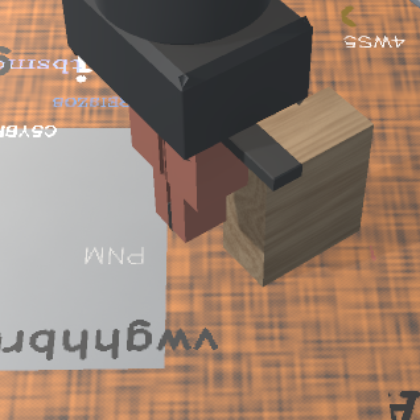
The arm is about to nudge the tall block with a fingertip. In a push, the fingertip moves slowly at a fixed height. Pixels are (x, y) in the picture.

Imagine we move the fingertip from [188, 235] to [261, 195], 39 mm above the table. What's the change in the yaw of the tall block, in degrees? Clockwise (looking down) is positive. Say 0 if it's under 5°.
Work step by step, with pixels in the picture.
In the picture, it goes mostly right.
The center of mass is at [295, 188]. Projected to the push's height, it's at [296, 176].
The push's line passes through the center of mass.
Pushing right, through the center of mass, slides it with almost no turn.
Answer: 0
